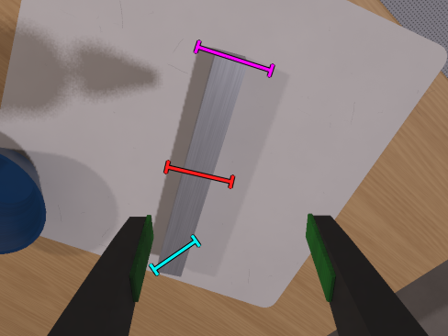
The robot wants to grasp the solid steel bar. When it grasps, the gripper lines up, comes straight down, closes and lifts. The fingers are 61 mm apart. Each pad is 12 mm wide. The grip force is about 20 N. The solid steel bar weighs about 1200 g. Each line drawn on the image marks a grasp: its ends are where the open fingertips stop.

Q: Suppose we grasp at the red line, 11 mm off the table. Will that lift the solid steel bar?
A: Yes
